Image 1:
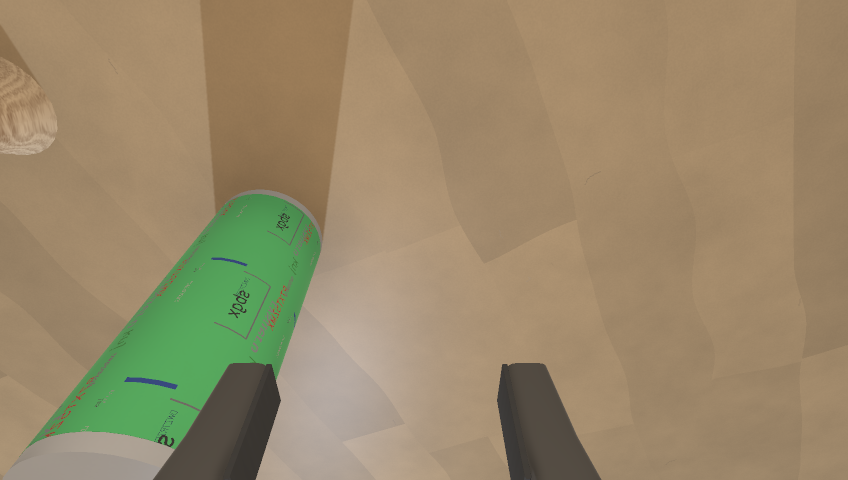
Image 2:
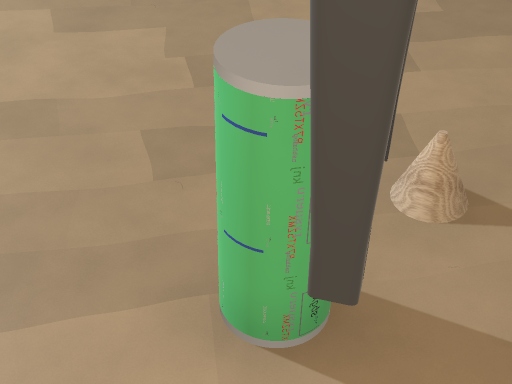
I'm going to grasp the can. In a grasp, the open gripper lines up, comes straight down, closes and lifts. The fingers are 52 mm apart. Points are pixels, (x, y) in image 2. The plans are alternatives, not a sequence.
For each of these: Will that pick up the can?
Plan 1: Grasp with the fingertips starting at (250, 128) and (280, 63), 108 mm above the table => No
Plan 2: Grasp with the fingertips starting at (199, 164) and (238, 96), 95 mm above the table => No
